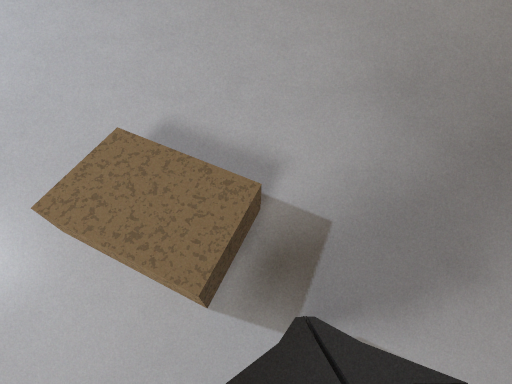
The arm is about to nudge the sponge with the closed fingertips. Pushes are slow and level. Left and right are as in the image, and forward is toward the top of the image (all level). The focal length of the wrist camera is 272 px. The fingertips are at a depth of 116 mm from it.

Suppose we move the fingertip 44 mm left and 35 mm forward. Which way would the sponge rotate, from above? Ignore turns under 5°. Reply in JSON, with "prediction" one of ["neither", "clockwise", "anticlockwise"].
{"prediction": "neither"}

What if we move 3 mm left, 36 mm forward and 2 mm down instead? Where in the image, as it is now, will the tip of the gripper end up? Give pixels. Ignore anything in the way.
[291, 250]
